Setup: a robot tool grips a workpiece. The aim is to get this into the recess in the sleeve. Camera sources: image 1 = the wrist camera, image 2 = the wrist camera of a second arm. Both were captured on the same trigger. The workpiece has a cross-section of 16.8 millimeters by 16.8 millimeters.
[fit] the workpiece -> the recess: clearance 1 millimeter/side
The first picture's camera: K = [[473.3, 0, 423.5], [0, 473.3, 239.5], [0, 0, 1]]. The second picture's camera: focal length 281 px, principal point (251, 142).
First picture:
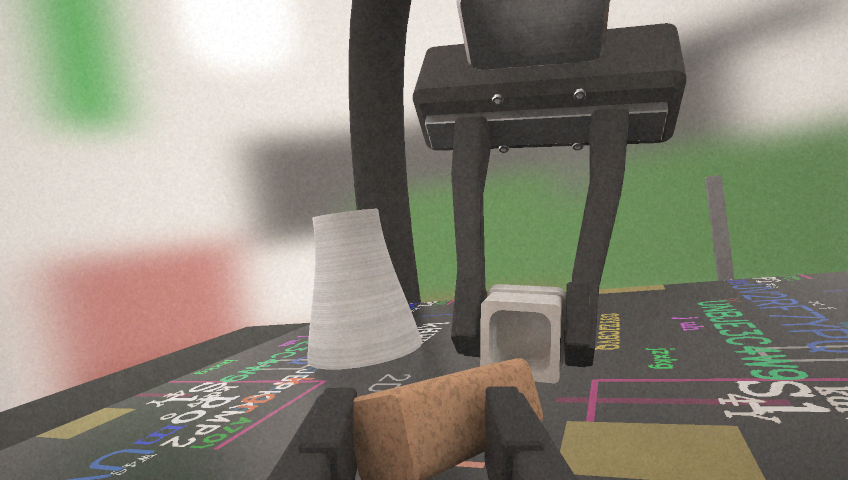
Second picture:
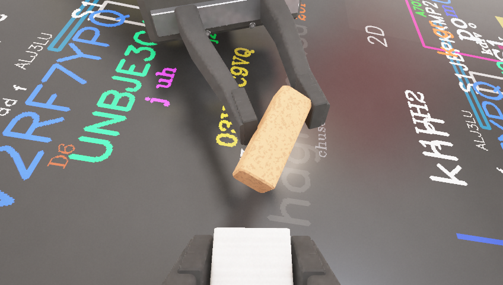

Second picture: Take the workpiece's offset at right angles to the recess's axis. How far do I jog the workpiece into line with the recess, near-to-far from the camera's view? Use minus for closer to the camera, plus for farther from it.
-7.5 mm

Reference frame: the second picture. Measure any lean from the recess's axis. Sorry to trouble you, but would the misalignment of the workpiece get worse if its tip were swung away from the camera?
Yes

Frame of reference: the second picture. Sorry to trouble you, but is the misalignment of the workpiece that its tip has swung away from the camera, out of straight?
Yes

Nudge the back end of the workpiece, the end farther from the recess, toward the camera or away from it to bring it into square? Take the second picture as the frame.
Away from it

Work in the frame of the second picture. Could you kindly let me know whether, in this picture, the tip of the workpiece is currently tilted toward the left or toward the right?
The tip is tilted toward the left.

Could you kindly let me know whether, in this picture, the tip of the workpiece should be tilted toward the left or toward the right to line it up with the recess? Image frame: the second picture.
The tip should be tilted toward the right.
